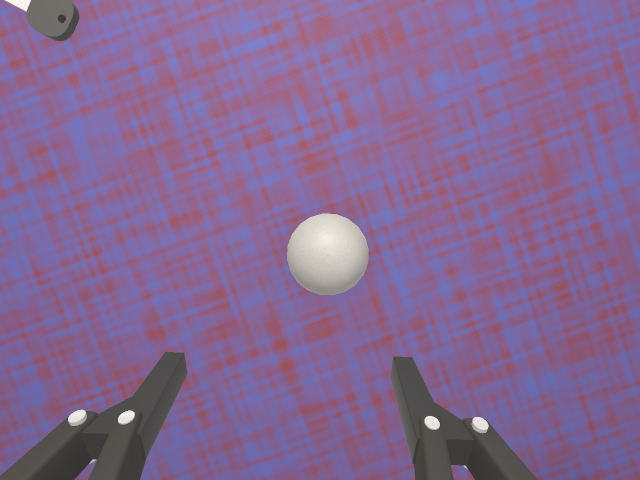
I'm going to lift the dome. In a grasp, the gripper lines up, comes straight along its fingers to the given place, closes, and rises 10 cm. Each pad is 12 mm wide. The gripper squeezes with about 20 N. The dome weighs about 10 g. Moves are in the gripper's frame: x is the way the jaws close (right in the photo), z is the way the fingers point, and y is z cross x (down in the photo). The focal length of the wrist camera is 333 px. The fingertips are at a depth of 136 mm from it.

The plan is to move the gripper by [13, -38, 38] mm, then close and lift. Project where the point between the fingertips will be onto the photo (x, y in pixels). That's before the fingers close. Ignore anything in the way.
[323, 245]

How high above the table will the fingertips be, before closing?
7 mm

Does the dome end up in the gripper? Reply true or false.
true

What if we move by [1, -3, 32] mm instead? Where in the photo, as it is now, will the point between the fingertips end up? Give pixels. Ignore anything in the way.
[296, 314]
